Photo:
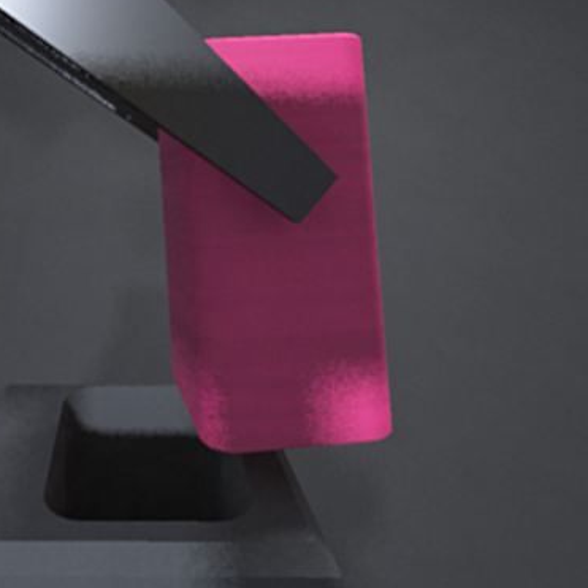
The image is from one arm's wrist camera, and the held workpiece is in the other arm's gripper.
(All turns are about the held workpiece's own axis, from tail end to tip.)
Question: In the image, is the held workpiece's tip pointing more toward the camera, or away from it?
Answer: Away

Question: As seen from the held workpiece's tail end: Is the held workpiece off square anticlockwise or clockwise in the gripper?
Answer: Anticlockwise
